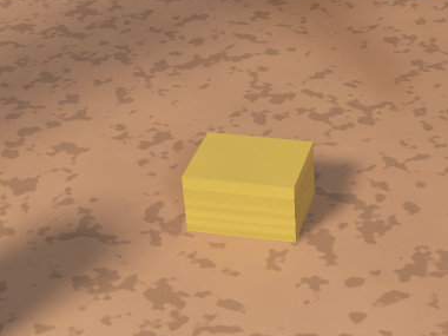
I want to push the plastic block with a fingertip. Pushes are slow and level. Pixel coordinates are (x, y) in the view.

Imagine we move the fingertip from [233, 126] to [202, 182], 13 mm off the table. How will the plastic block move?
It slides, and turns counterclockwise by about 50° (seen from above).
